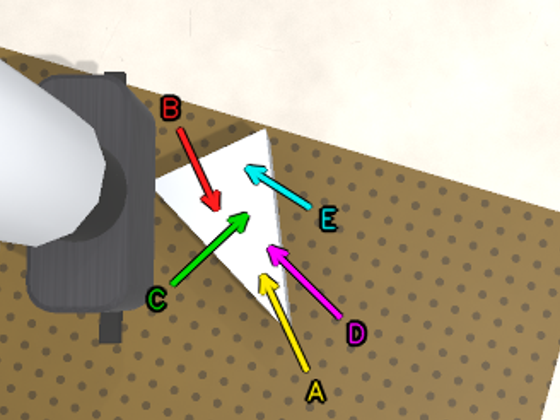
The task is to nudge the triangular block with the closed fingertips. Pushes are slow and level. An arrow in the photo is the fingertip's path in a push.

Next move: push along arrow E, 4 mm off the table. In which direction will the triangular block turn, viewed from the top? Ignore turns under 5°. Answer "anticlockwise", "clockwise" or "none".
anticlockwise
